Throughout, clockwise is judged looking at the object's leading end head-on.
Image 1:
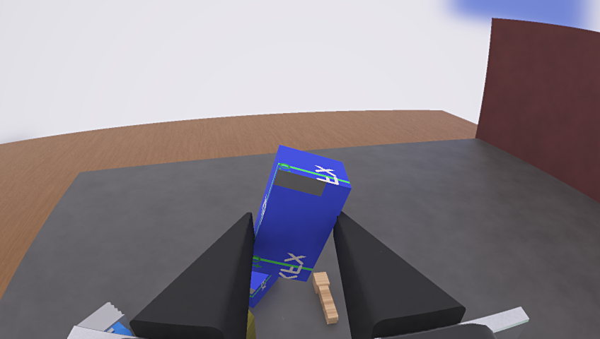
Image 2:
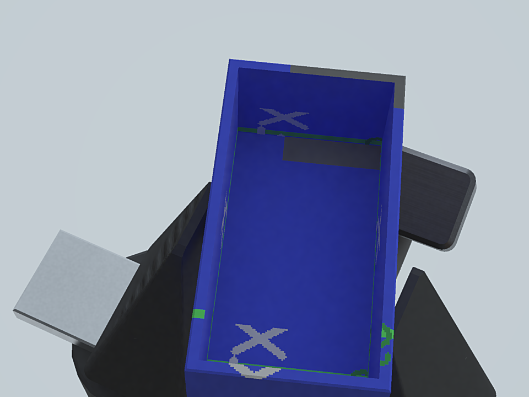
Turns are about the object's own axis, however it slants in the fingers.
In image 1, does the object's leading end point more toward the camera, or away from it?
Away
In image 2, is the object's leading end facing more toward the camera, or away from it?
Toward
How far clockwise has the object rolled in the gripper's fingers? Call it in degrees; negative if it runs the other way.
-19
